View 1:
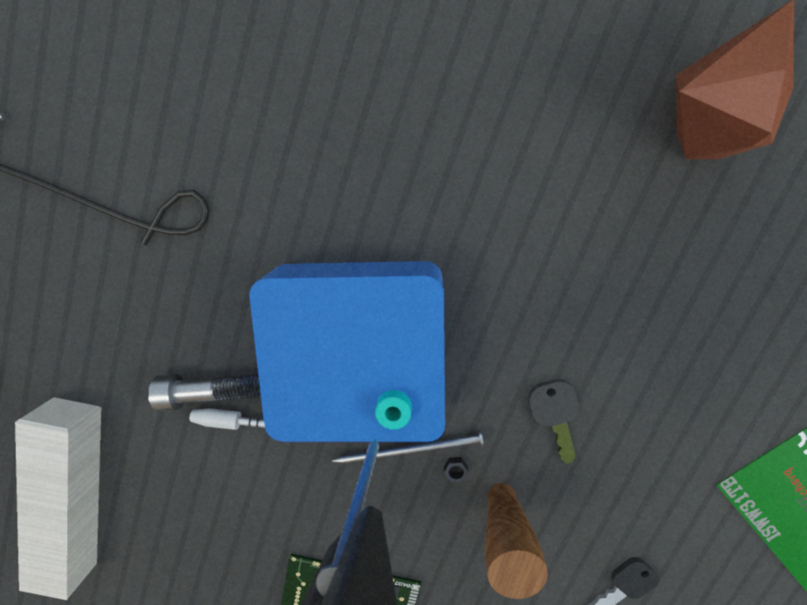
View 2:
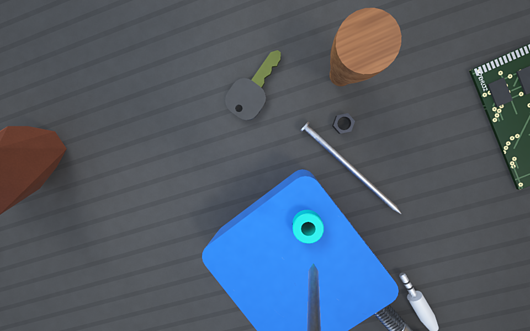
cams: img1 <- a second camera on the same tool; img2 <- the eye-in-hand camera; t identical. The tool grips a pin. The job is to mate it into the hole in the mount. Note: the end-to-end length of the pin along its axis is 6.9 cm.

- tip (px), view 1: [375, 439]
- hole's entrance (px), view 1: [392, 414]
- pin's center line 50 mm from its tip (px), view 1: [350, 528]
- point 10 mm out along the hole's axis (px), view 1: [390, 427]
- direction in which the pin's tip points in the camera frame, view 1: [0.07, -0.16, 0.98]
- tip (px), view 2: [313, 264]
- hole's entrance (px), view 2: [308, 228]
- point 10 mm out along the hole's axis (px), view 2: [310, 237]
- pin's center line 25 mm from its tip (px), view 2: [313, 315]
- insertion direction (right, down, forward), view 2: [0.09, -0.10, 0.99]
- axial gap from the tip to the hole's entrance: 23.0 mm
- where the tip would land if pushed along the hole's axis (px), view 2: [308, 239]
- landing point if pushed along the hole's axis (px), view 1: [382, 407]

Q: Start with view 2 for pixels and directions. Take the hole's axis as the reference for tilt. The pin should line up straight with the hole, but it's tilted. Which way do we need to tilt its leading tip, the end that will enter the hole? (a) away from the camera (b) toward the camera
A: a

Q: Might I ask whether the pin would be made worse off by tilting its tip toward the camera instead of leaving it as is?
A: Yes

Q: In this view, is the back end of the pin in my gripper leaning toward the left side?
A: Yes

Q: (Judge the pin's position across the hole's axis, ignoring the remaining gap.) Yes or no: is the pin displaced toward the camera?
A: No

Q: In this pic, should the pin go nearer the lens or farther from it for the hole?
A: Nearer

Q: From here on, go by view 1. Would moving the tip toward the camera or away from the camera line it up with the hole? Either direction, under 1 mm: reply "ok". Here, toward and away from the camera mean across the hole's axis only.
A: away

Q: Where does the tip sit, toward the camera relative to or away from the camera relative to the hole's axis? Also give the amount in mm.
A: toward, 2.0 mm
